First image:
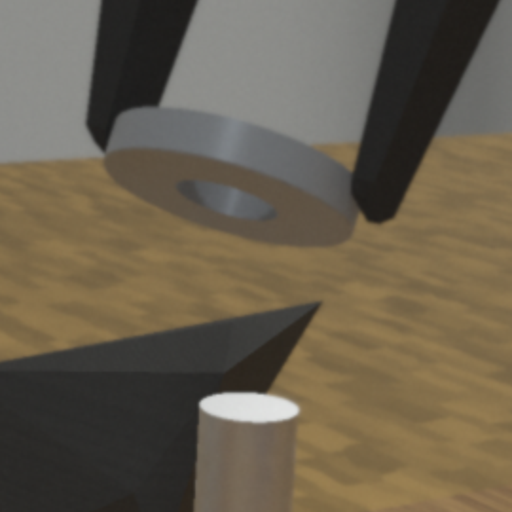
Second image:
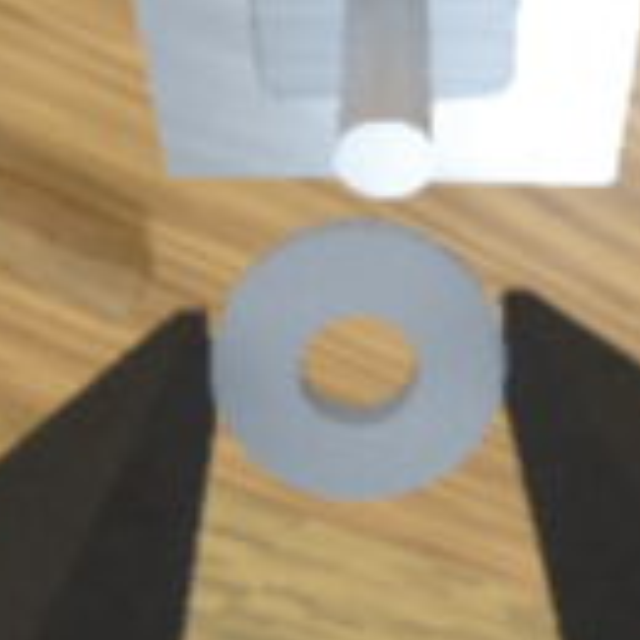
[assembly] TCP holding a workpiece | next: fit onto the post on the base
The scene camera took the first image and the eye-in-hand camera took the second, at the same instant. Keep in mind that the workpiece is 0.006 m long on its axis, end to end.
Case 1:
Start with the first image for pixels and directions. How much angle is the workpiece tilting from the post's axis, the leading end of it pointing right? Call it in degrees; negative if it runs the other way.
-12.9
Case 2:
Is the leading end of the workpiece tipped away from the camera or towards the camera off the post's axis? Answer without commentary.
Towards
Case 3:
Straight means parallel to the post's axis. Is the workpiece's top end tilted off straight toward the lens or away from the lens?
Away from the lens, 26.0 degrees.
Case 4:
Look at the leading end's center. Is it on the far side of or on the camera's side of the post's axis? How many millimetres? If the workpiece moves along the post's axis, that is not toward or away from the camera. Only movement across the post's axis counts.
Camera's side, 4.5 mm
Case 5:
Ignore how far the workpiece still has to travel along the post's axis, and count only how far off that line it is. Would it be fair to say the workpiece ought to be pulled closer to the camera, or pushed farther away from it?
pushed
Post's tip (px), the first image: x=249, y=406
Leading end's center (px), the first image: x=226, y=200
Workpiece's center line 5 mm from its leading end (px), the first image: x=236, y=168
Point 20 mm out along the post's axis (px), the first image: x=256, y=275
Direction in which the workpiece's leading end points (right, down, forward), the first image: [-0.29, 0.92, -0.27]
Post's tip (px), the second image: x=384, y=160
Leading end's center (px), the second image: x=357, y=353
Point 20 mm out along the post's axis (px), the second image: x=382, y=258
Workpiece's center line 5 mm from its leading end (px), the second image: x=357, y=367
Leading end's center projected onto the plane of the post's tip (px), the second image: x=364, y=189
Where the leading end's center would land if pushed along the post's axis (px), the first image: x=215, y=413
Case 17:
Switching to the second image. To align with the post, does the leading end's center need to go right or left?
Right
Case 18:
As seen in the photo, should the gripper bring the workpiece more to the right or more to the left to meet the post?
It should bring it more to the right.
